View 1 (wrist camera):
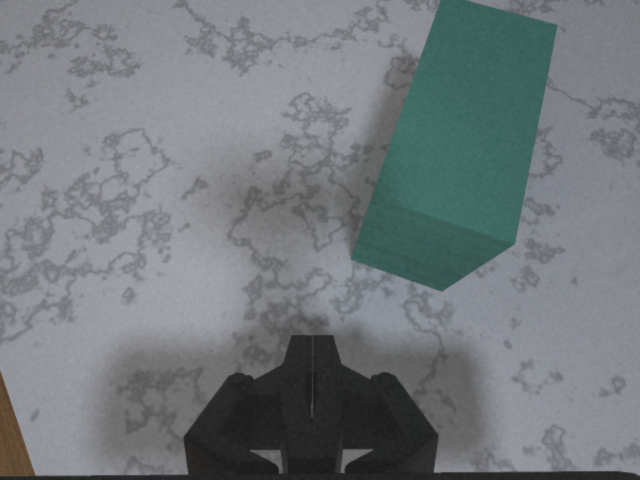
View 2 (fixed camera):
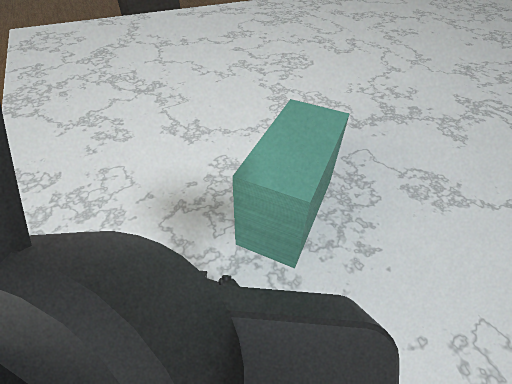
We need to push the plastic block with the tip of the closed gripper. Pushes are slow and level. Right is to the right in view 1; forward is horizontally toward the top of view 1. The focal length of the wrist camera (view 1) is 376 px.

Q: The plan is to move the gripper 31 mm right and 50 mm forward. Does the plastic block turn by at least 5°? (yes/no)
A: no
